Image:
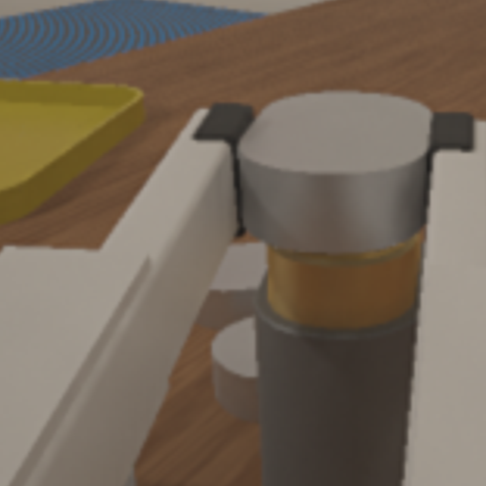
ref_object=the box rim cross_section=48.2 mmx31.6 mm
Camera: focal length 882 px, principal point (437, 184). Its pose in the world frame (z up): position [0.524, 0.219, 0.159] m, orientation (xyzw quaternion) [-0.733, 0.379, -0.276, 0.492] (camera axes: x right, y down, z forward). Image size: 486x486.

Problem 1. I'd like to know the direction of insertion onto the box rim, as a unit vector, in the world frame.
[0.00, 0.00, -1.00]

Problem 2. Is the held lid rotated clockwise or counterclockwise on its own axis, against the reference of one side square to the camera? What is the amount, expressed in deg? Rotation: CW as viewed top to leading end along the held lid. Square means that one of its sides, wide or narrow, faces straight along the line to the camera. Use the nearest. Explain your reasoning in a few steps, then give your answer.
Across its leading end, its midline runs from (256, 195) to (428, 202)
Square to the camera, that would run from (254, 199) to (427, 198)
So it's rolled about 8° clockwise
Answer: 8 degrees clockwise

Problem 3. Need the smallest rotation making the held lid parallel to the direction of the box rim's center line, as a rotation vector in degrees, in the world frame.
[0, 0, 0]

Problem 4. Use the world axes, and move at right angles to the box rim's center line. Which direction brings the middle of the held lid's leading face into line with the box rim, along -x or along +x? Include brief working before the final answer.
Move right ≈ 1.3 mm, along [0.64, -0.77, 0.00]
Move farther from the camera ≈ 9.8 mm, along [0.77, 0.64, 0.00]
x: 1.3 × 0.64 + 9.8 × 0.77 = 8.4 mm
Answer: +x

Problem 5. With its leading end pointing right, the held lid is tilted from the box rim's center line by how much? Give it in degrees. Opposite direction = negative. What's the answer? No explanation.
0

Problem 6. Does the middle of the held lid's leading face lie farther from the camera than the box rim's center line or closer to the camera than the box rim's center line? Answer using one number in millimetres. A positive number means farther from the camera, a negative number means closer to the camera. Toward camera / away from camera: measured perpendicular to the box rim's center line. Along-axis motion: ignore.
-9.8

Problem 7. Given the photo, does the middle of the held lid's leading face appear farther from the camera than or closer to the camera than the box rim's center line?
Closer
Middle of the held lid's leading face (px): (341, 199)
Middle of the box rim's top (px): (347, 217)
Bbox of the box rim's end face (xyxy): [267, 178, 421, 266]
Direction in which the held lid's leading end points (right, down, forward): [-0.03, 0.93, 0.36]
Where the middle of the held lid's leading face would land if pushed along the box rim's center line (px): (342, 236)
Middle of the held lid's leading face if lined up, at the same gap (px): (347, 182)
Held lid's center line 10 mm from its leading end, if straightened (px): (341, 153)
